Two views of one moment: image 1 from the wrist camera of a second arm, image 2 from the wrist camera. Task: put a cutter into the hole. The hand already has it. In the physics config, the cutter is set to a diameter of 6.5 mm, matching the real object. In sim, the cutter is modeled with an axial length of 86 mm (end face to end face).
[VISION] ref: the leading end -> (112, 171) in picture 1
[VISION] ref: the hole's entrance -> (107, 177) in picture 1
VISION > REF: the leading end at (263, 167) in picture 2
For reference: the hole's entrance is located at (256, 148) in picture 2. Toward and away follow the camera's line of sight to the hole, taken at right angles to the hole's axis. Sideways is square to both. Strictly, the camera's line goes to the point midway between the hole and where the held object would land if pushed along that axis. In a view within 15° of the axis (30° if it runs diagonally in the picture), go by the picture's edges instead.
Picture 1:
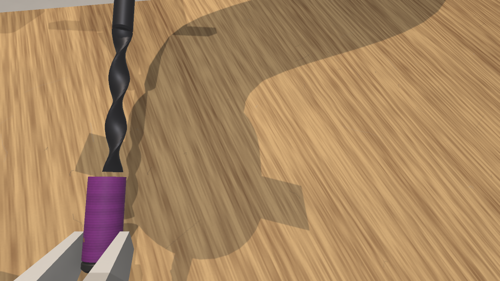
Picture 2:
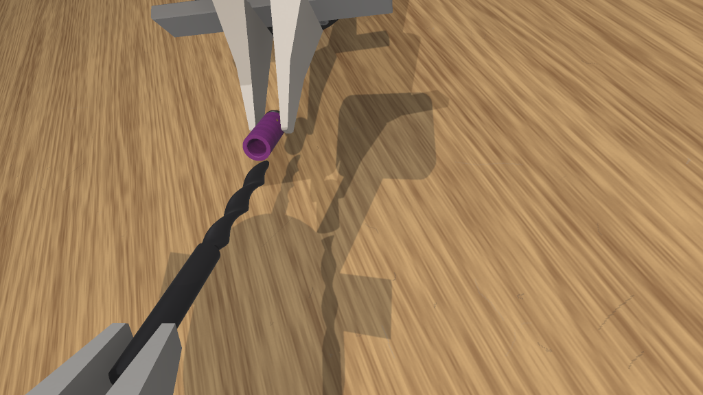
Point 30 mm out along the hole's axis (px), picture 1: (114, 77)
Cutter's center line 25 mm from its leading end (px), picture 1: (118, 94)
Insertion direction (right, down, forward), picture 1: [0.00, 0.99, -0.15]
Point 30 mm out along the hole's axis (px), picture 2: (224, 192)
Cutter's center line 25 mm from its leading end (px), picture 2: (238, 205)
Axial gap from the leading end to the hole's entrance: 1.8 mm
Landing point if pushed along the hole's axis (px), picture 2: (265, 164)
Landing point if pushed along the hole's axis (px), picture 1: (112, 177)

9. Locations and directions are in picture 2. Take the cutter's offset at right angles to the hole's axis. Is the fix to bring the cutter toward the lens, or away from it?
Toward the lens, 3.8 mm.

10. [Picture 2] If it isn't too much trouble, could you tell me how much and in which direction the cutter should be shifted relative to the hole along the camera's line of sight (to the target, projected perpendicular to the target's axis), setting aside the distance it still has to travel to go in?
3.8 mm toward the camera

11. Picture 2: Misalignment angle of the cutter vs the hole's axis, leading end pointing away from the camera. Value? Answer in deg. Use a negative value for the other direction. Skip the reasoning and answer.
0

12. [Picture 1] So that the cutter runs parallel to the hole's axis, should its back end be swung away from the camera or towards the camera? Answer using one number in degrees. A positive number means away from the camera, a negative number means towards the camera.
0
